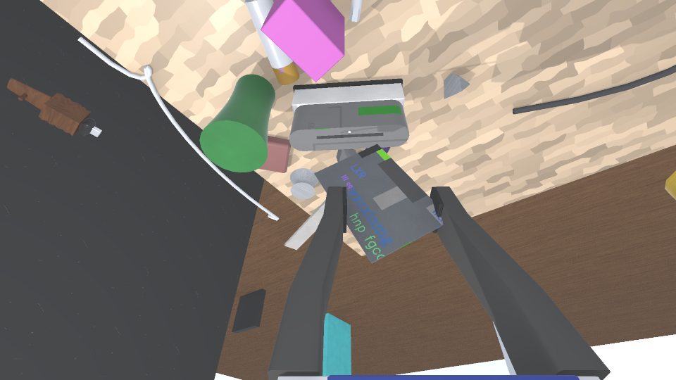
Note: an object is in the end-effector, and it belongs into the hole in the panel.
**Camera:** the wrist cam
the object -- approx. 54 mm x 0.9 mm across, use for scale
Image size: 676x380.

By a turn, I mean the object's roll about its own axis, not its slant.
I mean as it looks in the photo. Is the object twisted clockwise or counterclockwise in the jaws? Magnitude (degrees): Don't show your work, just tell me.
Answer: Counterclockwise, 12 degrees
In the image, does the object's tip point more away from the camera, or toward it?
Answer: Away
